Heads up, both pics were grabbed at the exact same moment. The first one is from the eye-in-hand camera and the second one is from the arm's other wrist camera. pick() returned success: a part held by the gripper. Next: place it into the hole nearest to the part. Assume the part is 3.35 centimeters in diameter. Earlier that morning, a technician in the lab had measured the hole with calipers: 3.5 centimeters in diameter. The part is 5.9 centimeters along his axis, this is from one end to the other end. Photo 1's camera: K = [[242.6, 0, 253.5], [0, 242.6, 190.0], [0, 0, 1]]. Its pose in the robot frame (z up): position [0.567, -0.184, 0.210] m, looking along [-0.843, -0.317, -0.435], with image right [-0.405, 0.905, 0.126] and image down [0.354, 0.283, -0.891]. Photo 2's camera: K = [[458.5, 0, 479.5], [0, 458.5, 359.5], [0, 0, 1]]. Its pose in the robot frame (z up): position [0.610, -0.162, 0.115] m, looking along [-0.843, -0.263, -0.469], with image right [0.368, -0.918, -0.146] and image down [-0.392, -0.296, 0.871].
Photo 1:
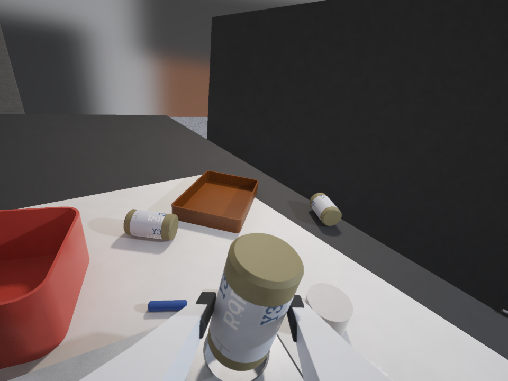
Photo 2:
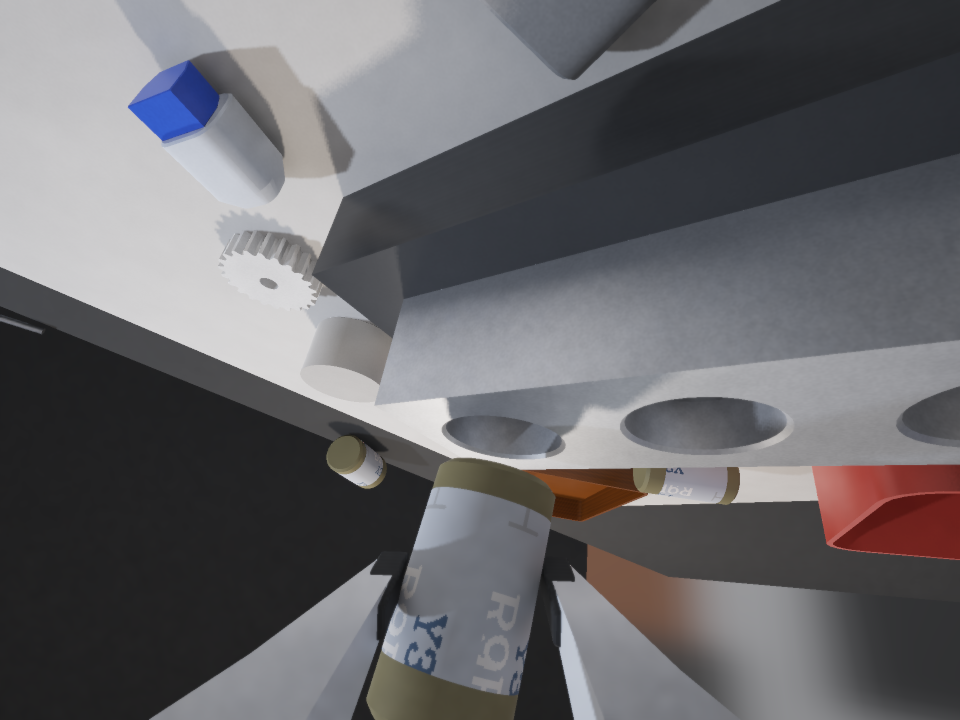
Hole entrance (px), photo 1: (237, 347)
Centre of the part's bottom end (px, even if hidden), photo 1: (238, 338)
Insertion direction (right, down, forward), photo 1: [-0.13, 0.89, 0.44]
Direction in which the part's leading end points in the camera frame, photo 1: [-0.24, 0.87, 0.43]
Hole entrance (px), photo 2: (502, 439)
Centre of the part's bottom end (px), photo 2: (498, 477)
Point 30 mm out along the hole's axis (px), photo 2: (488, 545)
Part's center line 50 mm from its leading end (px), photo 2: (445, 683)
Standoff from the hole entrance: 1.19 cm
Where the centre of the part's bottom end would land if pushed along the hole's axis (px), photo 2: (503, 437)
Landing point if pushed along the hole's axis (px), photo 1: (236, 351)
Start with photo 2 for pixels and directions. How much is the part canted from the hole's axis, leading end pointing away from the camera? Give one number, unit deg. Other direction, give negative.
0
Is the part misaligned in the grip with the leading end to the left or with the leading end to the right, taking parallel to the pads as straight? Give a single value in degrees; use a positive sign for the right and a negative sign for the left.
13
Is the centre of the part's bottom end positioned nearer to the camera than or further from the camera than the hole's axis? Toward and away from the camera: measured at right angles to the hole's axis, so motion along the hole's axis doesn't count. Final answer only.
Nearer
